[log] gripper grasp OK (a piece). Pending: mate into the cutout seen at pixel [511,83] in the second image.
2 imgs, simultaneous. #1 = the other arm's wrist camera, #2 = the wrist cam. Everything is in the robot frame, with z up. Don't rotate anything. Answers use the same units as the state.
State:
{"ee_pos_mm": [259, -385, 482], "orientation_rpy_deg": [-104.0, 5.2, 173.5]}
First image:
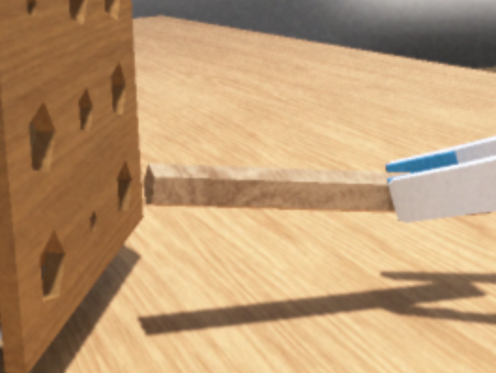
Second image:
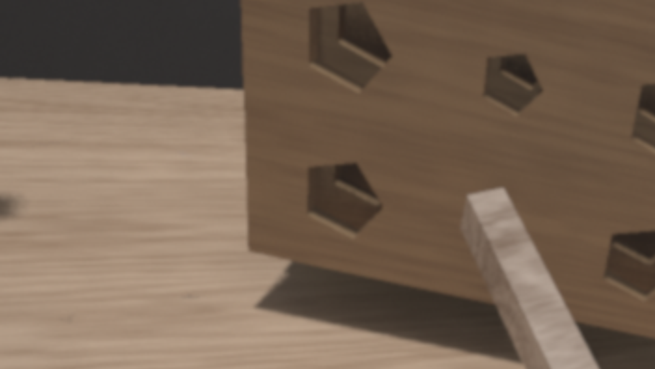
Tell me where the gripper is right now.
[259, -385, 482]
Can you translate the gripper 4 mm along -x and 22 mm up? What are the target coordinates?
[255, -385, 504]
